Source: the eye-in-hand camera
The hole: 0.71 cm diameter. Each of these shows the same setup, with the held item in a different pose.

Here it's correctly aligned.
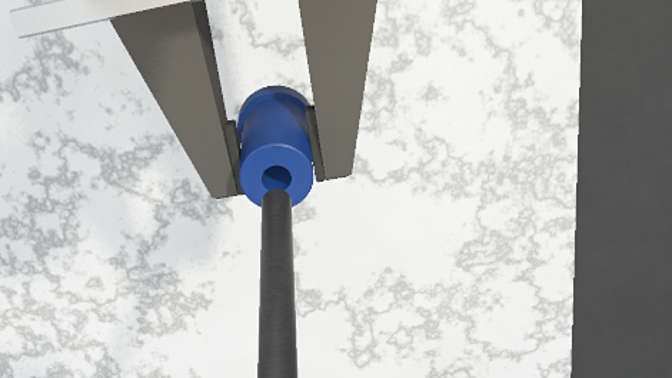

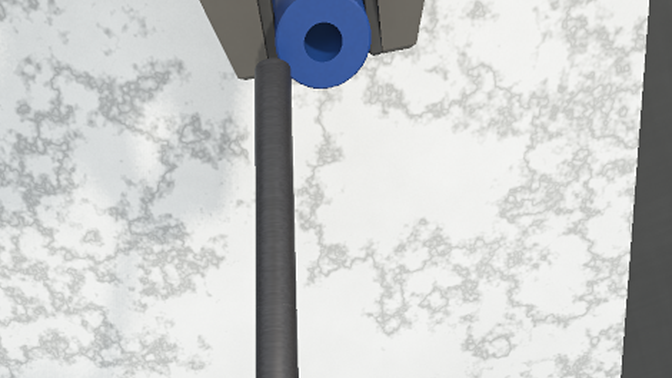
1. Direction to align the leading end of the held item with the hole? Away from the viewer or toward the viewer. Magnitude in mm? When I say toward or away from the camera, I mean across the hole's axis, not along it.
2.9 mm toward

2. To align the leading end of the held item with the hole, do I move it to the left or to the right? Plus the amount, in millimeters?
9.6 mm right
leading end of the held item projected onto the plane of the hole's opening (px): (272, 63)
